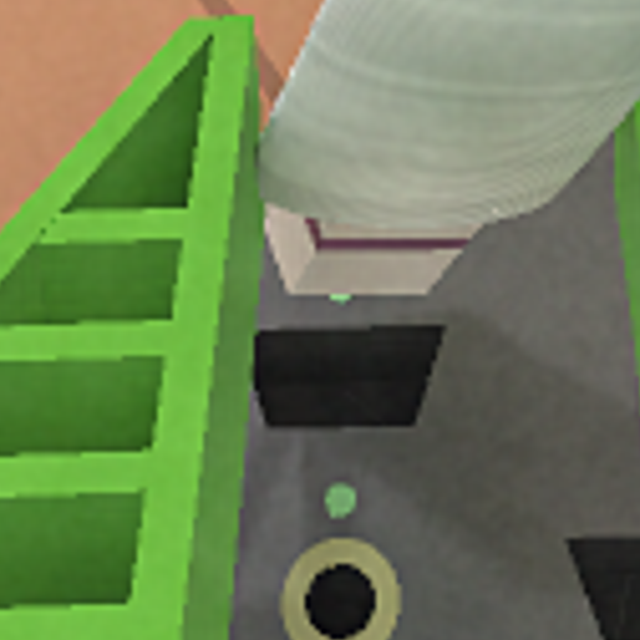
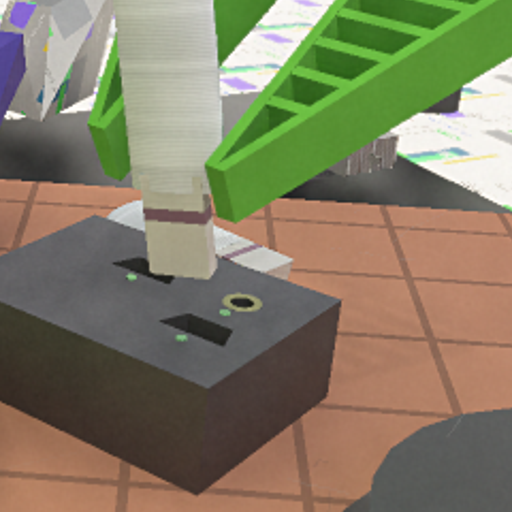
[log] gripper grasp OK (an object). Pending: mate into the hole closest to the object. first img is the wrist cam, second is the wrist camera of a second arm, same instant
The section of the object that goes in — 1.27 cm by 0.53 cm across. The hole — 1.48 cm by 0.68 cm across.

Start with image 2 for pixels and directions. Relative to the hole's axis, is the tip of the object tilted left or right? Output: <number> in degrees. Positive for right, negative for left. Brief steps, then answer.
Tip at (187, 272)
30 mm back along its center line: (171, 106)
If it were straight, that would be at (201, 110)
The difference has a component of 30.7 px left
At about 5.91 px/mm, that's 30.7 / 5.91 = 5.2 mm
Its tail end leans asin(5.2 / 30) = 10° that way, so its tip points right
=> 10
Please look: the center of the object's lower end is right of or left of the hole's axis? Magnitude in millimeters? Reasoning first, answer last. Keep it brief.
Tip at (187, 272), hole at (200, 327)
Gap along the axis ≈ 12.6 mm
Pushed straight in, it lands at (182, 334)
Its miss has a component of 17.8 px left
Scale that way ≈ 5.44 px/mm
Offset = 17.8 / 5.44 = 3.3 mm
=> Left, 3.3 mm
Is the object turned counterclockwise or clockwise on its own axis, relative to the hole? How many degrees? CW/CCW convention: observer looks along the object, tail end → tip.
Counterclockwise, 3 degrees
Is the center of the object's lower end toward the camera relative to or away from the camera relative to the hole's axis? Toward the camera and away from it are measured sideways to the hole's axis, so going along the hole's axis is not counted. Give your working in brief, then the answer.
Image 2: tip at (187, 272), hole at (200, 327)
Image 1: tip at (354, 256), hole at (341, 376)
Let g be the gap along the axis, d the offset away from image 2's camera, and s the offset to the right in image 2
s ≈ -3.3 mm
In image 2 it looks 9.7 mm out along the axis: 0.89 g + 0.46 d = 9.7
In image 1 it looks 7.4 mm out along the axis: 0.24 g - 0.84 d - 0.48 s = 7.4
Solving: g = 12.6 mm, d = -3.3 mm
=> Toward
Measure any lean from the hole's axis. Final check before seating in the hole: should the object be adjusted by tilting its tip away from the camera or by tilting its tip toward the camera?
It should be adjusted by tilting its tip 7° away from the camera.
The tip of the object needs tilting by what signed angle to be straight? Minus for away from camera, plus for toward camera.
-7°
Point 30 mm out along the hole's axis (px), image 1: (336, 243)
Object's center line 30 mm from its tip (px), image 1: (467, 87)
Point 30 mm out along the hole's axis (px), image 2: (215, 175)
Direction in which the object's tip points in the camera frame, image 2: [0.12, 0.94, 0.32]
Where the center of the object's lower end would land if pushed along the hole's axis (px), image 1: (355, 310)
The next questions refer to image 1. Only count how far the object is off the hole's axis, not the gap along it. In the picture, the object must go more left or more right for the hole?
More left
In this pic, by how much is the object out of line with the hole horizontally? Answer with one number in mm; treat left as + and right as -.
-0.8 mm
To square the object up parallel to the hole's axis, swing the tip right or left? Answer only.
Right
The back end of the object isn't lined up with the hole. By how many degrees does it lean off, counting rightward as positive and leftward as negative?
+12°
